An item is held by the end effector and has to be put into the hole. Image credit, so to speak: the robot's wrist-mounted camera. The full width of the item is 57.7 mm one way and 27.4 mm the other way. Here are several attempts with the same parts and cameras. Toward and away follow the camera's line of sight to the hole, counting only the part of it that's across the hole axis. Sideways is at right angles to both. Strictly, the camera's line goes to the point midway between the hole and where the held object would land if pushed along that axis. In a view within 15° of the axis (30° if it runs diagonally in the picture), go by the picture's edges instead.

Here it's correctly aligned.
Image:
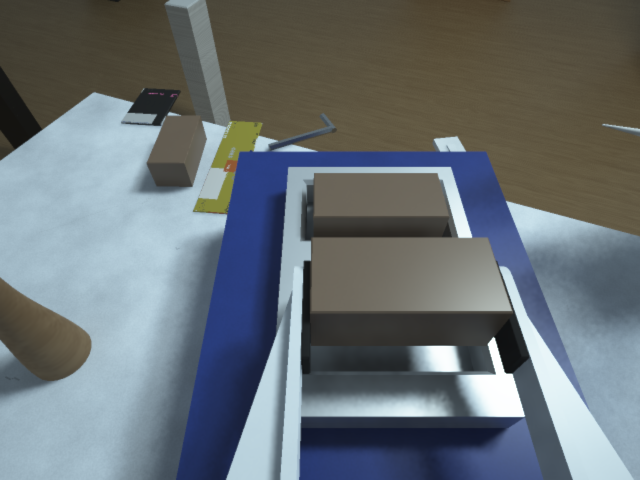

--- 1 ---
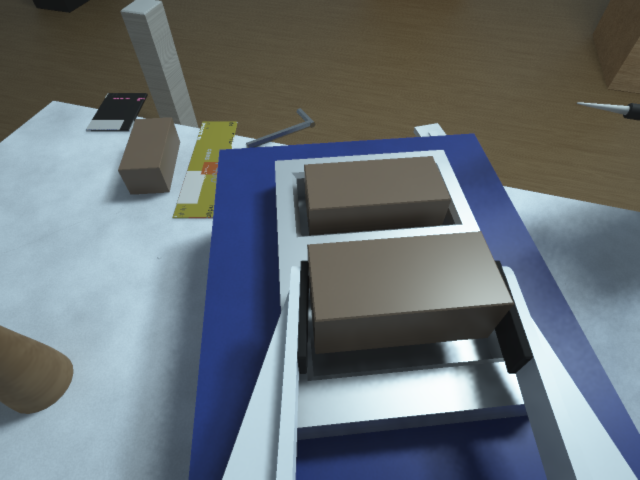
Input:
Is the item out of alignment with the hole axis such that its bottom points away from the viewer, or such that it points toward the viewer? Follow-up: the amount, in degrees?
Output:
0°

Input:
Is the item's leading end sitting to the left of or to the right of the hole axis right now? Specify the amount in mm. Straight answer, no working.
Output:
left, 3 mm

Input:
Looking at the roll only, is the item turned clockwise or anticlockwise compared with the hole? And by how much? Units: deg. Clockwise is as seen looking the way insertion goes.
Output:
0°

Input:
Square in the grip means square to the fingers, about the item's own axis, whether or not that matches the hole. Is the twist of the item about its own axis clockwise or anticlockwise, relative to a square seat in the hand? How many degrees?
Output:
anticlockwise, 6°

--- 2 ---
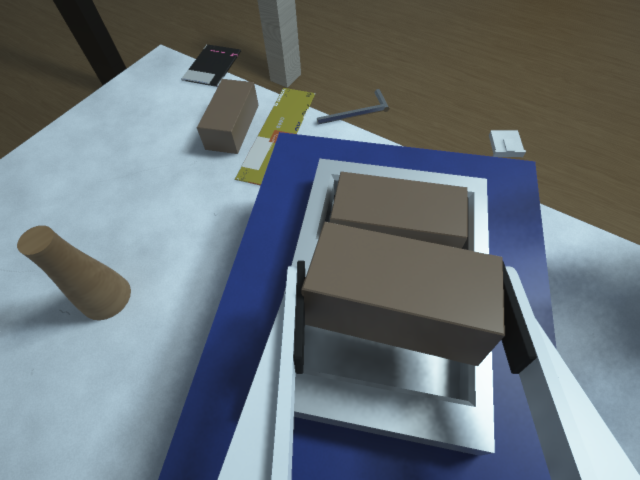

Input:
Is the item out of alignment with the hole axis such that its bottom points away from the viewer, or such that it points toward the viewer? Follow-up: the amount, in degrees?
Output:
toward, 7°

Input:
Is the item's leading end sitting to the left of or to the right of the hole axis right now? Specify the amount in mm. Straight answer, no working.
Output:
right, 1 mm

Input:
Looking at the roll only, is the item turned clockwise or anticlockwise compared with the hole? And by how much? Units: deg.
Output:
clockwise, 3°

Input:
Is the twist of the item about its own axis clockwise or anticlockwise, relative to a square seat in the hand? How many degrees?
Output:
clockwise, 15°

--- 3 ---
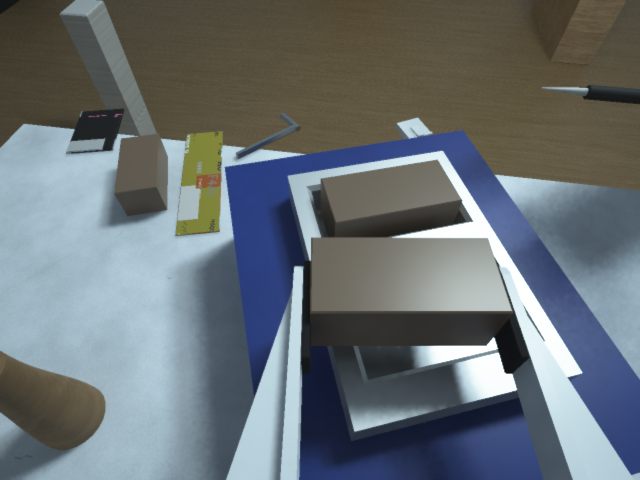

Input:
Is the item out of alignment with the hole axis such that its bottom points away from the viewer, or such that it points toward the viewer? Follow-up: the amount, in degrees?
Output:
toward, 1°

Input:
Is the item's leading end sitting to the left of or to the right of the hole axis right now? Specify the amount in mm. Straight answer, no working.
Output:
left, 14 mm

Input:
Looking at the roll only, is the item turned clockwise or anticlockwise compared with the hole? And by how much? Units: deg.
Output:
clockwise, 13°

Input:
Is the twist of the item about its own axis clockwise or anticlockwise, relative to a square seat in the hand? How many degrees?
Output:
0°

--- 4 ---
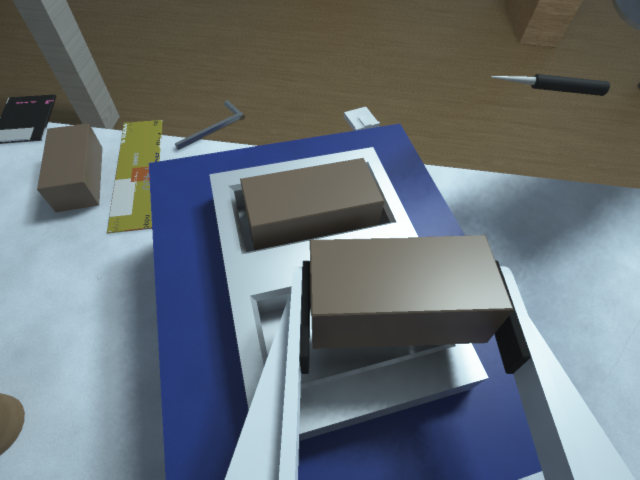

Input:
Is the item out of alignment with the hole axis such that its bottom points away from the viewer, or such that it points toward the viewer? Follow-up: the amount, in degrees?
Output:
toward, 3°

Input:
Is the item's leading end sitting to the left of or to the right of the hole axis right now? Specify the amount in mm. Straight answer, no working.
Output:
right, 13 mm

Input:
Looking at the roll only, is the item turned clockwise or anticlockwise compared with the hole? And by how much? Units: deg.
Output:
clockwise, 14°

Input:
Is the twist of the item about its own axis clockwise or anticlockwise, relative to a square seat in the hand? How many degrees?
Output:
anticlockwise, 2°
